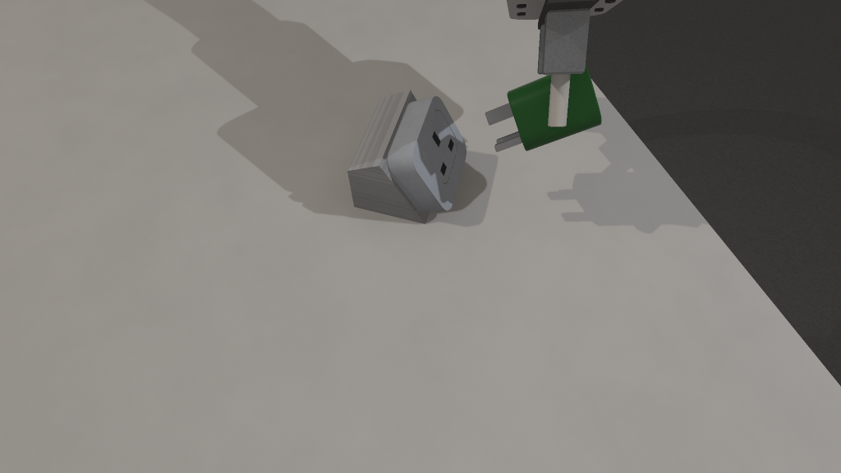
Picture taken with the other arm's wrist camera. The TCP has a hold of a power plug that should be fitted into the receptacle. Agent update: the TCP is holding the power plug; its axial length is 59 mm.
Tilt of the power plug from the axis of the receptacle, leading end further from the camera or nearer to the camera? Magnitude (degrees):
nearer, 16 degrees
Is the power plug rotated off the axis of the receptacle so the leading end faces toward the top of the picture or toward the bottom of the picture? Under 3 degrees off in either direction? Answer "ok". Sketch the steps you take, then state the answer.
Leading end at (491, 130)
50 mm back along its center line: (574, 99)
If it were straight, that would be at (575, 115)
The difference has a component of 16.8 px toward the top of the picture
At about 1.83 px/mm, that's 16.8 / 1.83 = 9.2 mm
Its rear end leans asin(9.2 / 50) = 11° that way, so its leading end points toward the bottom of the picture
Final answer: down
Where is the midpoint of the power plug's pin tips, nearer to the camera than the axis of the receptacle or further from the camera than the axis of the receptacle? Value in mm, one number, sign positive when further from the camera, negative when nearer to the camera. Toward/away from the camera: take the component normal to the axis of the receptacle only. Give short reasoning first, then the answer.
Leading end at (491, 130), receptacle at (441, 147)
Gap along the axis ≈ 38.7 mm
Pushed straight in, it lands at (436, 141)
Its miss has a component of 4.1 px nearer to the camera
Scale that way ≈ 0.72 px/mm
Offset = 4.1 / 0.72 = 5.7 mm
Final answer: -5.7
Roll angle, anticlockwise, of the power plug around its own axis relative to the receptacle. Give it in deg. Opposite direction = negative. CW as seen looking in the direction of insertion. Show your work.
Across its leading end, its midline runs from (484, 112) to (497, 148)
Matched to the receptacle, that would run from (485, 116) to (496, 144)
So it's rolled about 33° clockwise
Final answer: -33
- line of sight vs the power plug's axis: 85 degrees
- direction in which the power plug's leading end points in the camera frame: [-0.90, 0.29, 0.31]
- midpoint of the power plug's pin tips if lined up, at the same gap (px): (495, 137)
